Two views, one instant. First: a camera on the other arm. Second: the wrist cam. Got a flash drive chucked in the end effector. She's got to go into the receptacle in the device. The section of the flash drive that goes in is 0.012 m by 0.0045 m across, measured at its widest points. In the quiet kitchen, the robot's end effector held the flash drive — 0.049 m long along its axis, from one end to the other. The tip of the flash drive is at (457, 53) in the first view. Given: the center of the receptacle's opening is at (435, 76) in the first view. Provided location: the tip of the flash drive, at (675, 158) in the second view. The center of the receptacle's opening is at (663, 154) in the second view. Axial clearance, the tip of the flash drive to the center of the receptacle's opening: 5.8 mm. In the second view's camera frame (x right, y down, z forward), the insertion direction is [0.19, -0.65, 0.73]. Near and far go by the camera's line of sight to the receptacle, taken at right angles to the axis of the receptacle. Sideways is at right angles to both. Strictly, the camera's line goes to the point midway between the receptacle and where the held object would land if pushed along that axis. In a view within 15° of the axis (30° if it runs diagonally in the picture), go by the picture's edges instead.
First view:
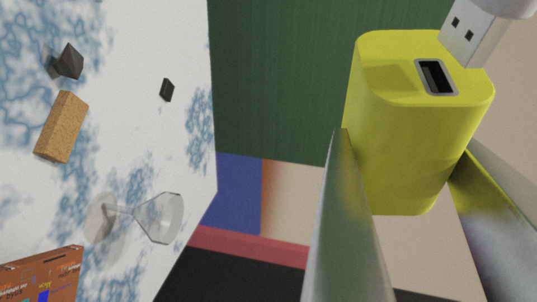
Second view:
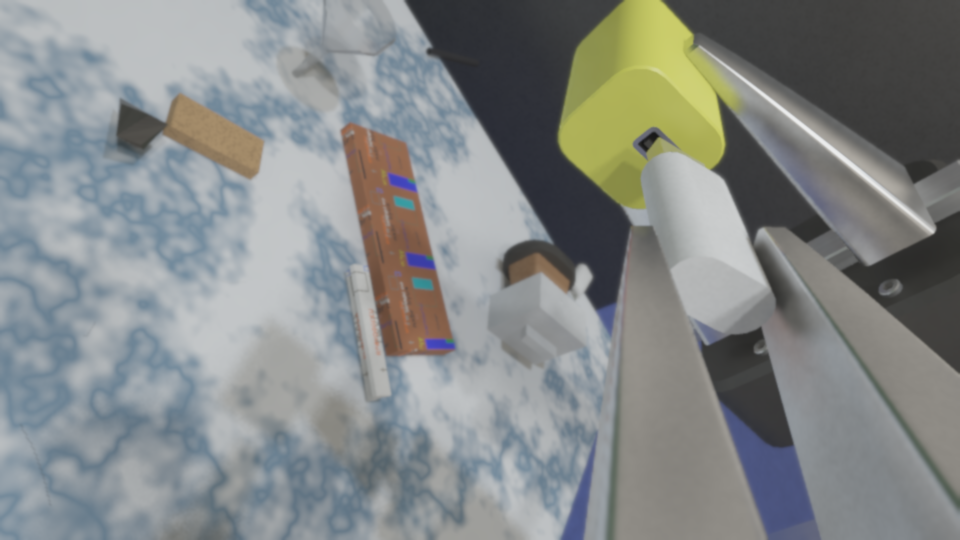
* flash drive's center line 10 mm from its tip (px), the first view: (483, 8)
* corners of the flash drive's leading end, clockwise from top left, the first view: (435, 38), (452, 38), (482, 69), (463, 69)
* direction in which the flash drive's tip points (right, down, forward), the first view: [-0.10, 0.67, 0.73]
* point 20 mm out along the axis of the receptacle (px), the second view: (665, 206)
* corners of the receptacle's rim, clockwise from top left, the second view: (636, 143), (653, 130), (690, 165), (673, 178)
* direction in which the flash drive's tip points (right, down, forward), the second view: [0.12, -0.57, 0.81]
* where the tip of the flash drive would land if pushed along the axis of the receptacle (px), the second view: (674, 145)
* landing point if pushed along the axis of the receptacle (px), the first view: (448, 75)
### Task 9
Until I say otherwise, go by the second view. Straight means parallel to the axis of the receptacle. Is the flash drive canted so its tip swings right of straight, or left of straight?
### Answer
Left
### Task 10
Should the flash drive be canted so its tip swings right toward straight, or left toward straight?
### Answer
Right
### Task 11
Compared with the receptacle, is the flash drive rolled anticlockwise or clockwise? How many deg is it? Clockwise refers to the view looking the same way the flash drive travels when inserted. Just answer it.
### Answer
12° anticlockwise
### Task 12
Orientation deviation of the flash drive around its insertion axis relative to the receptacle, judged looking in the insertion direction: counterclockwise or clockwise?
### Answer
counterclockwise
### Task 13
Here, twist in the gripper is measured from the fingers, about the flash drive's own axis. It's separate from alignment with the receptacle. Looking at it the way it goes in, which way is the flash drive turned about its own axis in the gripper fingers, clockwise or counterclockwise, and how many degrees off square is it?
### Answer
30° clockwise
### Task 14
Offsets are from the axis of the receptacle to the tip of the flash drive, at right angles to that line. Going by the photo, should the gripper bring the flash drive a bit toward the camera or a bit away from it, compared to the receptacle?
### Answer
A bit away from the camera, 2.2 mm.
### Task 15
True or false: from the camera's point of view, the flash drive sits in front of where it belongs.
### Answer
True
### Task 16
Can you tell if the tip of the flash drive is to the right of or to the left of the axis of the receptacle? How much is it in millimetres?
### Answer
2.3 mm right
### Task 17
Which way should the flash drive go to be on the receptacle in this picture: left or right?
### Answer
left
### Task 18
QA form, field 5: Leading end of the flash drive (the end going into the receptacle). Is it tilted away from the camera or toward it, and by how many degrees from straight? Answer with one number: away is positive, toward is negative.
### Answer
5°
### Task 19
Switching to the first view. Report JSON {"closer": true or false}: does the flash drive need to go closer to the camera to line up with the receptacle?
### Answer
{"closer": true}
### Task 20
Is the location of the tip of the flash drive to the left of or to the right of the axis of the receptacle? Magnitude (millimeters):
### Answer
2.7 mm right
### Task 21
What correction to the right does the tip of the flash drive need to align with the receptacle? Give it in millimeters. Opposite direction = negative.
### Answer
-2.7
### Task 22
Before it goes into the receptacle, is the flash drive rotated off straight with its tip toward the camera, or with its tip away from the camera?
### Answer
It's rotated with its tip toward the camera.
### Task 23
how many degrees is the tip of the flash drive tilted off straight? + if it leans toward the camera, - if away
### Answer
+4°
